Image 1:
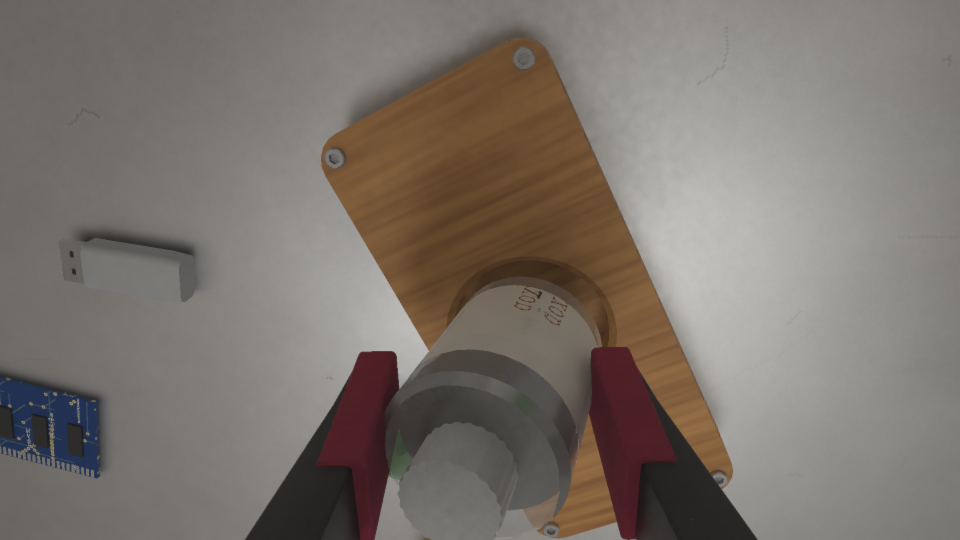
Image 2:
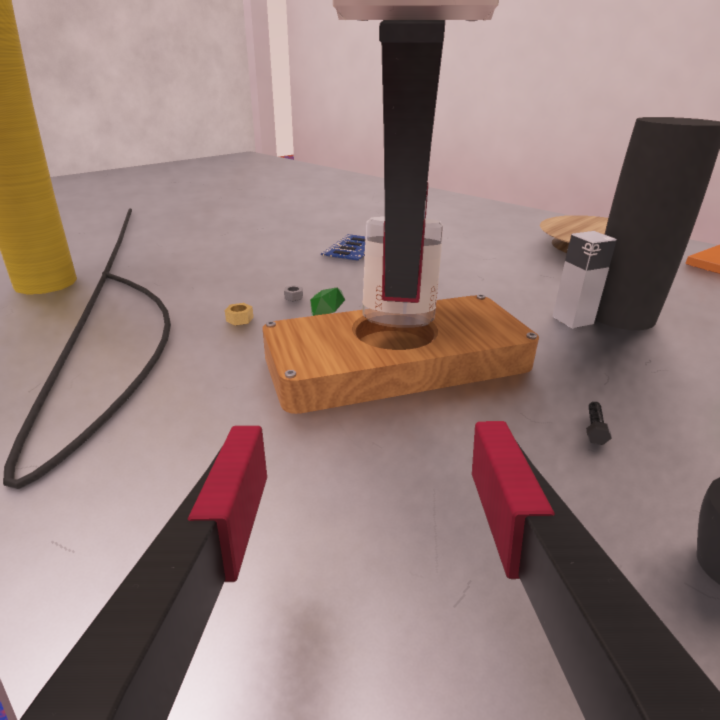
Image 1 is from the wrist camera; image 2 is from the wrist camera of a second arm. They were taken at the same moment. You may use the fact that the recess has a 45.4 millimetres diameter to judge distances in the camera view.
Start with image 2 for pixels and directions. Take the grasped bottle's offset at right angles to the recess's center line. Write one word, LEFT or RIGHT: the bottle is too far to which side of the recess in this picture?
RIGHT

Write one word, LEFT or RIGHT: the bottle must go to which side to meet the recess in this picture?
LEFT

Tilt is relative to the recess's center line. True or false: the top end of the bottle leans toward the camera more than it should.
False

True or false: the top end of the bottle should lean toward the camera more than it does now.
True
